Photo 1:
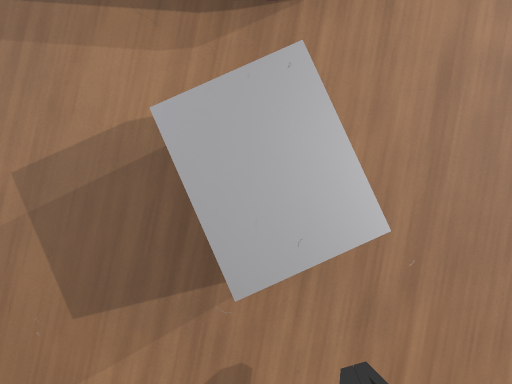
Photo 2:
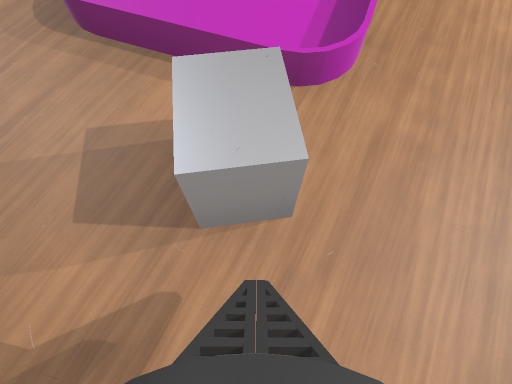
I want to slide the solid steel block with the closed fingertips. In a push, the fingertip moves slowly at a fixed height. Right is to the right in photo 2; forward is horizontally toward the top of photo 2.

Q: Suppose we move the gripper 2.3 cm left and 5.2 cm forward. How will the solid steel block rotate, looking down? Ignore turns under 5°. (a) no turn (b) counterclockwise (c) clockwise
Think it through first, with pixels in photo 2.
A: The push goes from (256, 285) to (208, 175).
In photo 2, it goes mostly up.
The center of mass is at (237, 144). Projected to the push's height, it's at (236, 136).
The push's line passes left of the center of mass.
Pushing up, left of the center of mass, turns it clockwise.
Answer: c

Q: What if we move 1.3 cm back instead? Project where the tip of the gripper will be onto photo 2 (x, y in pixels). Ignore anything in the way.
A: (256, 320)

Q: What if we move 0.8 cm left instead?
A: (235, 285)

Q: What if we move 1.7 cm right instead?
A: (298, 285)

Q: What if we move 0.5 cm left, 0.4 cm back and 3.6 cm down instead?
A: (246, 304)
